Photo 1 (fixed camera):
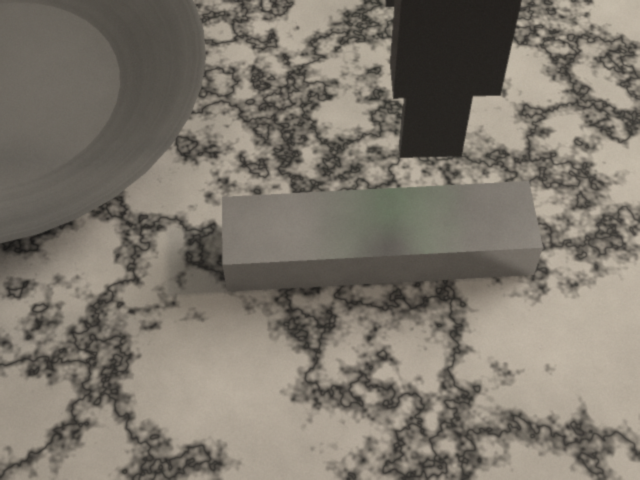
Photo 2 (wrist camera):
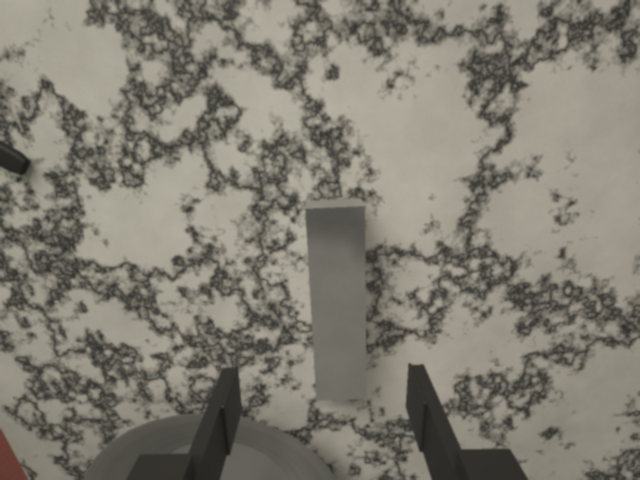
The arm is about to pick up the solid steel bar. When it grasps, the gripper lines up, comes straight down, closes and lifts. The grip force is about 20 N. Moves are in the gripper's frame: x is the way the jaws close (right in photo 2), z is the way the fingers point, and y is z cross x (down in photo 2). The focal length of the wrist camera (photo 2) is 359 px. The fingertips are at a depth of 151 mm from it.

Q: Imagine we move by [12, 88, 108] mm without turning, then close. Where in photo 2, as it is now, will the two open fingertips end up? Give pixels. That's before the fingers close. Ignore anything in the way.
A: [294, 386] and [384, 384]

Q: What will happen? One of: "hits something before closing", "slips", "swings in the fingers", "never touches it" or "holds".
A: swings in the fingers

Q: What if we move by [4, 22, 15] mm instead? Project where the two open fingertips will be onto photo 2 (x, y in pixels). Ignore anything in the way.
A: [258, 405] and [404, 402]

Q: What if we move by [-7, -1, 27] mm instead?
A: [237, 348] and [379, 346]
